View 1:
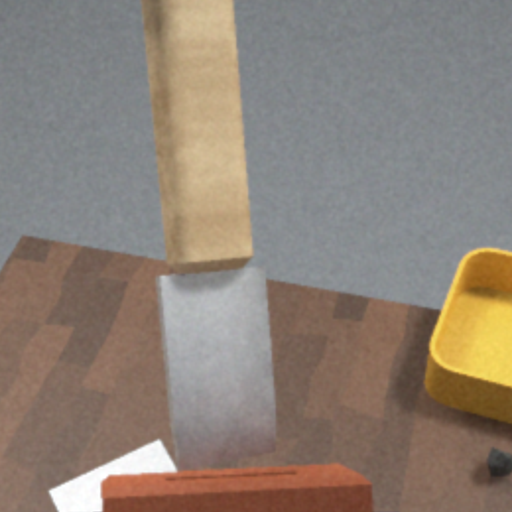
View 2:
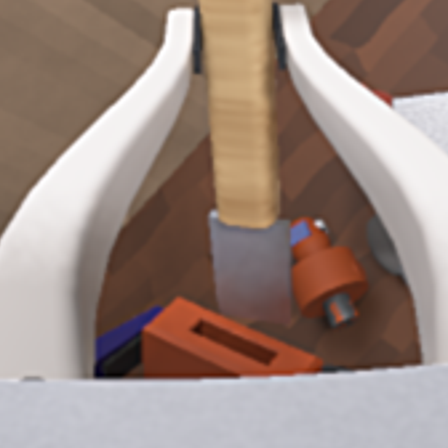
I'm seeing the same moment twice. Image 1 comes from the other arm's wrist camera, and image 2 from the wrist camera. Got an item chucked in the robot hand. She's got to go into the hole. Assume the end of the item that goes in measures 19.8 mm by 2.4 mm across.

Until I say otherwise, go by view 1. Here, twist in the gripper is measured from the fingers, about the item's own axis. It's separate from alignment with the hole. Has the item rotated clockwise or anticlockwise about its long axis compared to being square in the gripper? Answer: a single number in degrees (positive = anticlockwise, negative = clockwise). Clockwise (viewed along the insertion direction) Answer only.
-18
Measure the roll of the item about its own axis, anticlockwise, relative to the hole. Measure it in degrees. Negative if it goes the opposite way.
14
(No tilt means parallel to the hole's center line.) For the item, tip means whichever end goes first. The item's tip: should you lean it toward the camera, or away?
toward
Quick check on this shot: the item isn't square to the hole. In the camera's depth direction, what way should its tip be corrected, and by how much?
Toward the camera, 6°
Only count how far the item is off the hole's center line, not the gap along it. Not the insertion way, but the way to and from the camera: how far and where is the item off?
9.7 mm too far from the camera
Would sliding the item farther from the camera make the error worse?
Yes
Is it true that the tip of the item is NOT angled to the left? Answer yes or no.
yes
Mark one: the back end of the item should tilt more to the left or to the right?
right
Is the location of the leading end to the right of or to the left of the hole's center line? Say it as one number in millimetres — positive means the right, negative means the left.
-1.0
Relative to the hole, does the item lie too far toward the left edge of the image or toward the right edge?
It lies too far toward the left edge.
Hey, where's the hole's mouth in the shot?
(233, 474)
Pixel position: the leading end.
(227, 460)
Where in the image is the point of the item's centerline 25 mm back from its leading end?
(215, 323)
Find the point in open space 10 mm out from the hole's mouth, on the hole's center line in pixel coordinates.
(232, 416)
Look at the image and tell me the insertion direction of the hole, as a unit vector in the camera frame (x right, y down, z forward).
[0.02, 0.99, 0.10]
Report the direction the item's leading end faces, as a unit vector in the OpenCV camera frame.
[0.08, 0.97, 0.21]
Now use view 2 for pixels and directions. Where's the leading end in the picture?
(255, 318)
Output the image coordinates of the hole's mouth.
(234, 340)
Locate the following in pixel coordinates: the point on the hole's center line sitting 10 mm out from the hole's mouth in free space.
(236, 312)
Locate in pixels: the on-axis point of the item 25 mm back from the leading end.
(251, 247)
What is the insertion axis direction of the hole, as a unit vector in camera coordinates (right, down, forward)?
[-0.04, 0.92, 0.40]
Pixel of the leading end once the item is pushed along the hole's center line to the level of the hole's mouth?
(255, 321)
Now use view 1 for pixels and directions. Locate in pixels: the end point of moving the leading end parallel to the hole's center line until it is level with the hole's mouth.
(227, 466)
